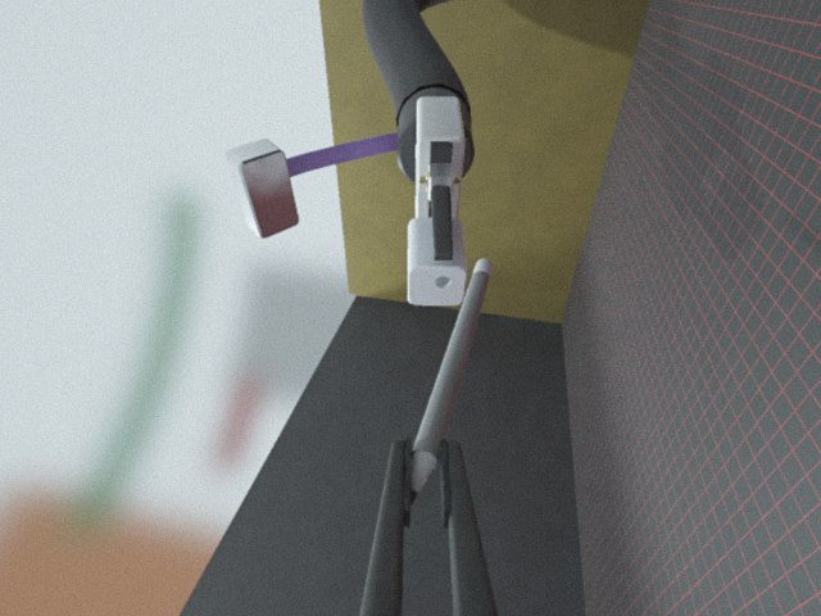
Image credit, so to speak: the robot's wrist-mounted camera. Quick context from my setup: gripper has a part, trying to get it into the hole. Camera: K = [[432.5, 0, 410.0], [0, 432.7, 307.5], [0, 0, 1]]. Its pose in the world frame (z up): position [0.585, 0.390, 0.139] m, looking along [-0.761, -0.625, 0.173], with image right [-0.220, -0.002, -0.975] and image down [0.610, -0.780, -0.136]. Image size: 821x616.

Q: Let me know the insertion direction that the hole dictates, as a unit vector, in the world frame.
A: [-0.97, 0.16, 0.20]
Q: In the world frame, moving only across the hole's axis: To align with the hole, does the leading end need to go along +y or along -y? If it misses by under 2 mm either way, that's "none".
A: -y
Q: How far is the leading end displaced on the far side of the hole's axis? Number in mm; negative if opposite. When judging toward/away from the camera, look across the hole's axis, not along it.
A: -20
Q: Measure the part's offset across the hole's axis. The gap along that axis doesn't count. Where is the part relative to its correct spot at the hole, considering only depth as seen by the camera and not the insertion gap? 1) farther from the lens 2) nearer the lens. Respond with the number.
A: 2
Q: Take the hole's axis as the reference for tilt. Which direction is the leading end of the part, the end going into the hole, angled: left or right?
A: right
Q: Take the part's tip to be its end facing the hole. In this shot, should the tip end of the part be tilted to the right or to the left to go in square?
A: It should be tilted to the left.
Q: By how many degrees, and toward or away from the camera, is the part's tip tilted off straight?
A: 14 degrees, away from the camera.
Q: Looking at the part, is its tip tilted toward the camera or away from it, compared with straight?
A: away
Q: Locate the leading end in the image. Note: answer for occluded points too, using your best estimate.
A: [484, 265]
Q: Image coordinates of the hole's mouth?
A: [442, 282]
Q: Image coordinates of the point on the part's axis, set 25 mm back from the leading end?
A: [476, 291]
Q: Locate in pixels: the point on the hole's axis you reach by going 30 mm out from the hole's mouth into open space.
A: [444, 323]
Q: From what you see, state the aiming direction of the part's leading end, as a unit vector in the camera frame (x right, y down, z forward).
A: [0.28, -0.56, 0.78]
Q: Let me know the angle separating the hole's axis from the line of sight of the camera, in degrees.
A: 45
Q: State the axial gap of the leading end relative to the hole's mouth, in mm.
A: 11
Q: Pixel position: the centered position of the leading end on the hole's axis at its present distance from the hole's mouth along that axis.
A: [443, 296]
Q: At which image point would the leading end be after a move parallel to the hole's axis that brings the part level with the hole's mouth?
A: [482, 250]
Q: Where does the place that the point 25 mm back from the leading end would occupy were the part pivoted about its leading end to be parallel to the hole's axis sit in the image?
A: [490, 301]
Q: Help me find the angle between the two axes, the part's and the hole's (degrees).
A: 20
